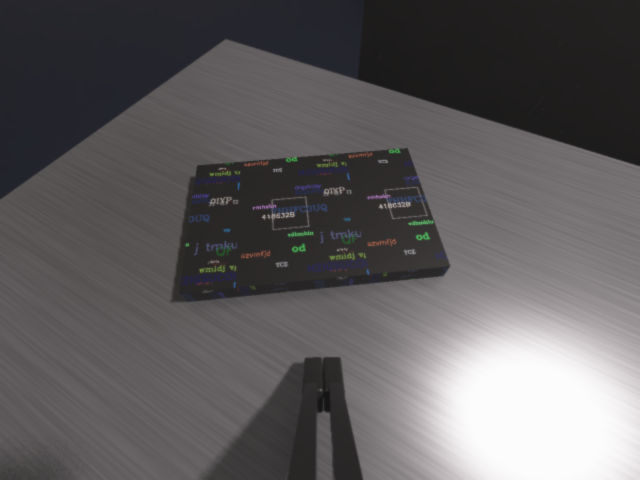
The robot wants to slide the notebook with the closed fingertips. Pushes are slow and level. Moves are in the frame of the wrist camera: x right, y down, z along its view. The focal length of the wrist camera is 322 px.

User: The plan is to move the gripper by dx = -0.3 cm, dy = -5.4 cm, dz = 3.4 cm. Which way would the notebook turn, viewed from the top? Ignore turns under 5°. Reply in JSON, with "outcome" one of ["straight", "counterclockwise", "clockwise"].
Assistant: {"outcome": "straight"}

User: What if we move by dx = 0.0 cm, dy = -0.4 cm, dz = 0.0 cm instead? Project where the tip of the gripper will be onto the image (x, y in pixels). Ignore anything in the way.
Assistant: (322, 357)
